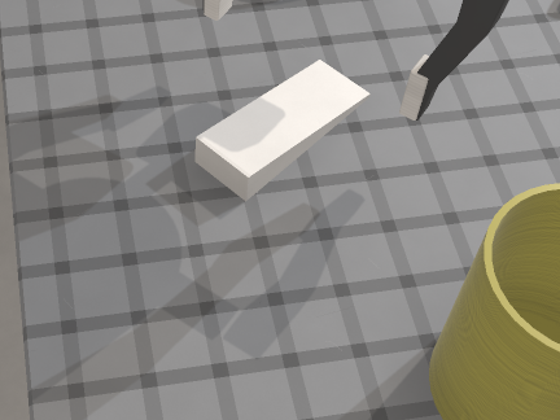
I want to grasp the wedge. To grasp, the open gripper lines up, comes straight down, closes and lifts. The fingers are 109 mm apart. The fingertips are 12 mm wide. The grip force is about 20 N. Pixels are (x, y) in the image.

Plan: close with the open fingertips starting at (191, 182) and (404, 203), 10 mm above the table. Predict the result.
A finger catches its edge, and pushes it aside.
